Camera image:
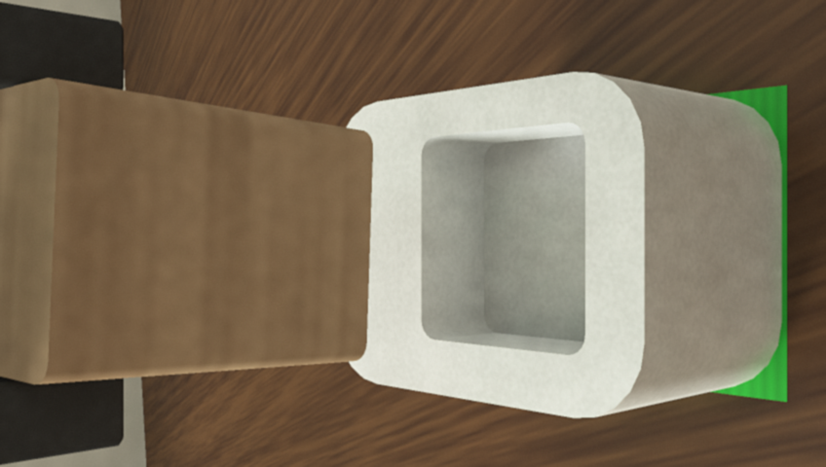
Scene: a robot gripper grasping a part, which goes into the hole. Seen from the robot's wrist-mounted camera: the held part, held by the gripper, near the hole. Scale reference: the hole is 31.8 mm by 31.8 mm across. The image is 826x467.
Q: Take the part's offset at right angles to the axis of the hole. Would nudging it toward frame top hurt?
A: No

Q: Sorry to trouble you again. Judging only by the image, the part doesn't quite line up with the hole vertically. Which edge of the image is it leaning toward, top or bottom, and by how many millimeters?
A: Bottom, 1 mm

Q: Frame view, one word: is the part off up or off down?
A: down

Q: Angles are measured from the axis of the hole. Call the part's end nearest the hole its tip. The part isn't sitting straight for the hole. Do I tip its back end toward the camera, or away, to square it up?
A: Away

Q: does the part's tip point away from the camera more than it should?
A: yes

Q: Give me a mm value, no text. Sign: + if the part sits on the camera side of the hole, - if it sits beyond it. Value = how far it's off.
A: -18

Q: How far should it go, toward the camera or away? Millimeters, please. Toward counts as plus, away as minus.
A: +18 mm

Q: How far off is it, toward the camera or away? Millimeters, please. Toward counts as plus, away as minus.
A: -18 mm

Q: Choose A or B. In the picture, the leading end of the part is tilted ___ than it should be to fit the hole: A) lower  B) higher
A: A
